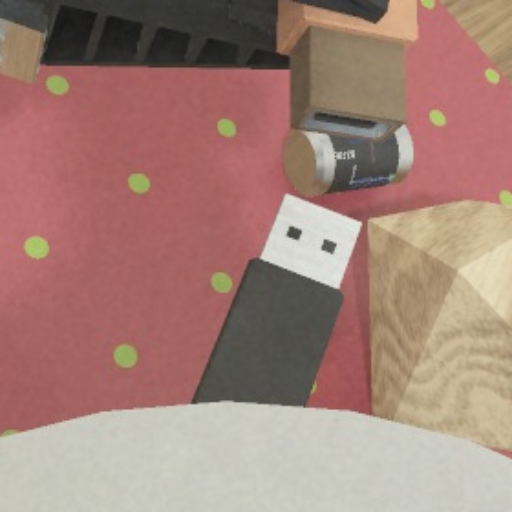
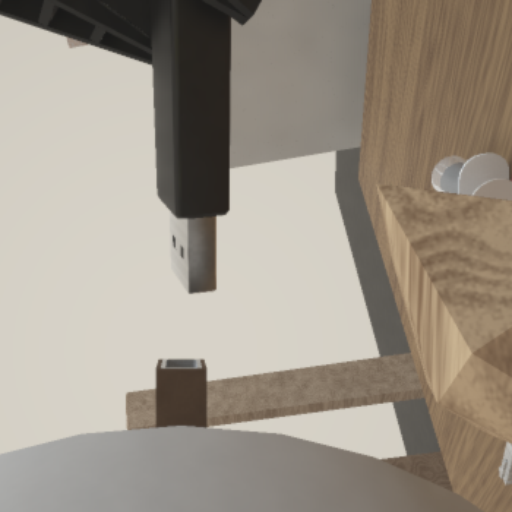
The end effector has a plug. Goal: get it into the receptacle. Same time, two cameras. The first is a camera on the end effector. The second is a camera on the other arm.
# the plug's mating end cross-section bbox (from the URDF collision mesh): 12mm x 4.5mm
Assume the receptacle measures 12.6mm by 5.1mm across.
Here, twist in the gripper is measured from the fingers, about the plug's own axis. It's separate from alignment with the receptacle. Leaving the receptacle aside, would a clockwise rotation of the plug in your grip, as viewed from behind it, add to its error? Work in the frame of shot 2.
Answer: Yes
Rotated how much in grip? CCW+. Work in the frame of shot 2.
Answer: -6°
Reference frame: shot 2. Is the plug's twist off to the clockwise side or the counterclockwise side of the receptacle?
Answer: counterclockwise
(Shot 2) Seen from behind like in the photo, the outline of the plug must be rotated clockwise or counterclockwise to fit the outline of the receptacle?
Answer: clockwise
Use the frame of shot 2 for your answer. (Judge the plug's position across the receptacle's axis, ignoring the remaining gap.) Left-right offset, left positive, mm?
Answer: -1.8 mm
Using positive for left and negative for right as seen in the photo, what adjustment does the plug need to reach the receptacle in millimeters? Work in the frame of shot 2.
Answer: +1.8 mm
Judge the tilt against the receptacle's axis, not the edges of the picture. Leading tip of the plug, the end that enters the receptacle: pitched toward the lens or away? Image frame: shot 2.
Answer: Away
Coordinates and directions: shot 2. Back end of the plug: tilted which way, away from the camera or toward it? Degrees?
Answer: Toward the camera, 21°
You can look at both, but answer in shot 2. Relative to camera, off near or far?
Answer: Near
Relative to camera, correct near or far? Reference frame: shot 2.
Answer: Far
